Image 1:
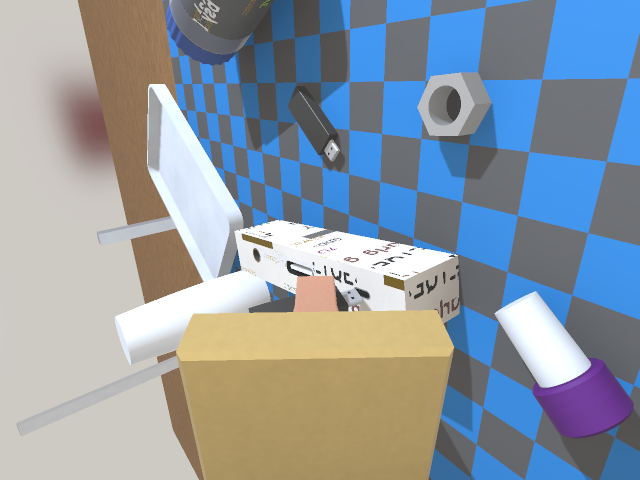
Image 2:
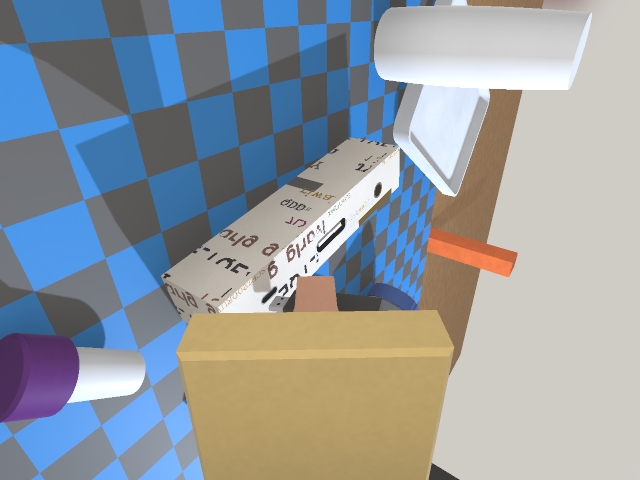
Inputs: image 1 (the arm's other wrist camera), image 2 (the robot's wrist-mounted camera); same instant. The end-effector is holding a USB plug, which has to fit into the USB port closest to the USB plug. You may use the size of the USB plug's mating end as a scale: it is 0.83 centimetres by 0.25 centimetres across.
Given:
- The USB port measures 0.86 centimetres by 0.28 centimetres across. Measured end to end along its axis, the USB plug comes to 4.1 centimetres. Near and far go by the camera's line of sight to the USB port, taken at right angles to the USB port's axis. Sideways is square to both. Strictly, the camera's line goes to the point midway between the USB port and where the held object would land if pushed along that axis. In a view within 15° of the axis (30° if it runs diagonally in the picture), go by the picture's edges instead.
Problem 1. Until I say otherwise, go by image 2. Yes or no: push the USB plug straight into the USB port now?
No. Tilt the USB plug's tail end 18.3° toward the bottom of the picture and 9.3° nearer to the camera, pivoting on its tip. Roll it 12.9° anticlockwise, as seen from its tail end. Move the USB plug 2.3 mm toward the top of the picture. Then push it straight in.
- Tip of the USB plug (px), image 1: [359, 295]
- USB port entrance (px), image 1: [361, 293]
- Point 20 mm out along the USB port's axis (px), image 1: [321, 311]
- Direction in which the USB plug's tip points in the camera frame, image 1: [0.94, -0.22, 0.26]
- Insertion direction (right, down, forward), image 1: [0.78, -0.25, 0.57]
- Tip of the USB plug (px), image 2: [272, 303]
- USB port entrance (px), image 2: [269, 295]
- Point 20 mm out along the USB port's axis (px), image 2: [310, 314]
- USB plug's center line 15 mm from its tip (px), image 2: [309, 307]
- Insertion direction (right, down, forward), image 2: [-0.81, -0.29, 0.50]
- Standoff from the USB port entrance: 3.4 mm
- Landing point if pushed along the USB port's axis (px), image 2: [266, 299]
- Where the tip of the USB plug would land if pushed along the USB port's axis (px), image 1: [365, 292]
